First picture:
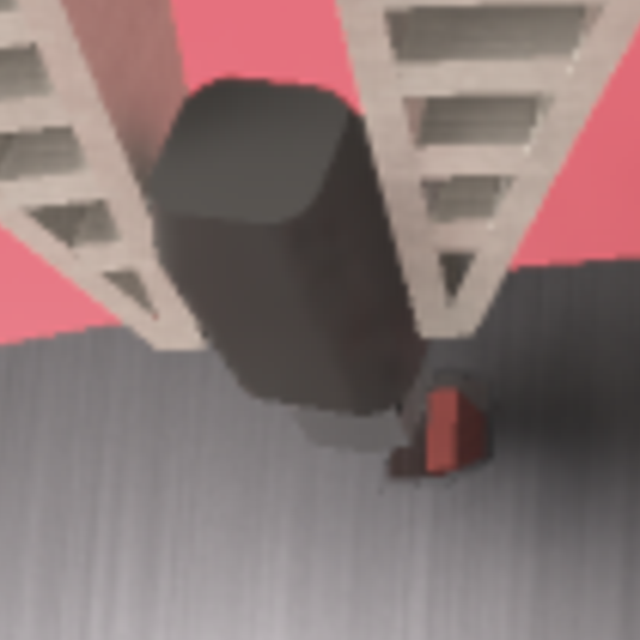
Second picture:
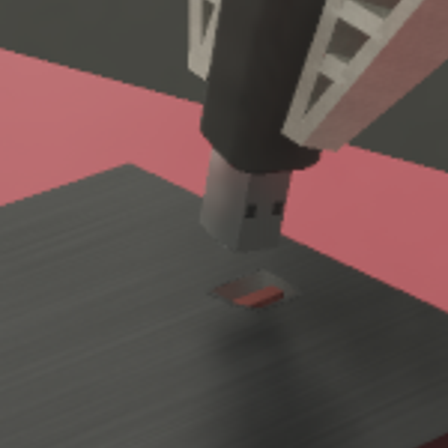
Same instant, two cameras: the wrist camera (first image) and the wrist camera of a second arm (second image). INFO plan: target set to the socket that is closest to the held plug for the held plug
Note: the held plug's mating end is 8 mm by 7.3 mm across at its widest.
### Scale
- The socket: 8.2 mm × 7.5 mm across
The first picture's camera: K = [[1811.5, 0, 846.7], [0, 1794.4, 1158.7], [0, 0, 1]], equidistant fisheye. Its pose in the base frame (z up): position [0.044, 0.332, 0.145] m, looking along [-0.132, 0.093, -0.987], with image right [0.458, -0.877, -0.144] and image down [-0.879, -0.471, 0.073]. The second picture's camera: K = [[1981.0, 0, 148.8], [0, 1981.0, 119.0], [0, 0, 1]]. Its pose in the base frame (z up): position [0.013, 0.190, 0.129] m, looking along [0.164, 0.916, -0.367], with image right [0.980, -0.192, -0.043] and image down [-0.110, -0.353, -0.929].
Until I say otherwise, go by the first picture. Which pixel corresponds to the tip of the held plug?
(375, 403)
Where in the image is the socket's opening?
(437, 426)
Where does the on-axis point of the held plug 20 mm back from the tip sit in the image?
(311, 276)
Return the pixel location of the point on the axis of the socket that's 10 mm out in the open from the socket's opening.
(386, 382)
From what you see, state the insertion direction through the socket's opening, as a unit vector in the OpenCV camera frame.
[0.14, -0.07, 0.99]
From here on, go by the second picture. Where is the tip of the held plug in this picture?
(242, 235)
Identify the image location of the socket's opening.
(257, 290)
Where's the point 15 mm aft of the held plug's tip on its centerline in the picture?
(262, 124)
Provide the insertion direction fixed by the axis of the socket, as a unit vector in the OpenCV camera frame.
[0.04, 0.93, 0.37]
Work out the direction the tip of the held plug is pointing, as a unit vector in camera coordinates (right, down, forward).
[-0.14, 0.88, 0.46]
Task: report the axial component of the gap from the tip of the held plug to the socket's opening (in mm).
6.4
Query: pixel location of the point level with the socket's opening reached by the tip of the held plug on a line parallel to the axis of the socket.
(243, 284)
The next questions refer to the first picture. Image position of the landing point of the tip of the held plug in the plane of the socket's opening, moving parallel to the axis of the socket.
(408, 430)
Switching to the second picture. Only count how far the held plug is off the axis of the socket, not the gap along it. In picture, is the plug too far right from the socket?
No
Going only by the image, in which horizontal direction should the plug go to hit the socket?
Rightward
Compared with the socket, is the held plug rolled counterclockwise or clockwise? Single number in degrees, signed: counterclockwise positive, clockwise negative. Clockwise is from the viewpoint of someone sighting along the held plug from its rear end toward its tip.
-12
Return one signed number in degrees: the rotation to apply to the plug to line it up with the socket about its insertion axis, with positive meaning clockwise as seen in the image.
-12
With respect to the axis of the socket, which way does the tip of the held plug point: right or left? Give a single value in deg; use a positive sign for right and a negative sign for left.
-10
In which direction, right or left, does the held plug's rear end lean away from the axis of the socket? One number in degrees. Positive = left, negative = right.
-10
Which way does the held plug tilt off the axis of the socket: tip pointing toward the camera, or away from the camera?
away
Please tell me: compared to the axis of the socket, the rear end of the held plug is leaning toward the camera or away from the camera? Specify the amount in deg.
5° toward
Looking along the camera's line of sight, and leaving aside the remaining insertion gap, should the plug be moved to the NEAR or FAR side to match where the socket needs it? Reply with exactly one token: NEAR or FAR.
NEAR
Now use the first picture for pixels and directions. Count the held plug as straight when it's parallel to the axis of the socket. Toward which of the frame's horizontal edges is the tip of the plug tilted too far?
Toward the bottom edge
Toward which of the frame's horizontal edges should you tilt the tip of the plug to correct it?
Toward the top edge
